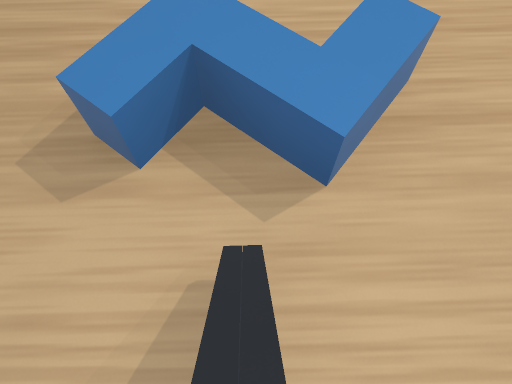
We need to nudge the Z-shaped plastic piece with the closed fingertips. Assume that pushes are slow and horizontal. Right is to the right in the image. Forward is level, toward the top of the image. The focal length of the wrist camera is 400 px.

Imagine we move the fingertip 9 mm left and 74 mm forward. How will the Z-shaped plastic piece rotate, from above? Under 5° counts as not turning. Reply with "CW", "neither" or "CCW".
CW

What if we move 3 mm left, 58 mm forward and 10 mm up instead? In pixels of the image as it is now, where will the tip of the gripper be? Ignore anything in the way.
(237, 93)
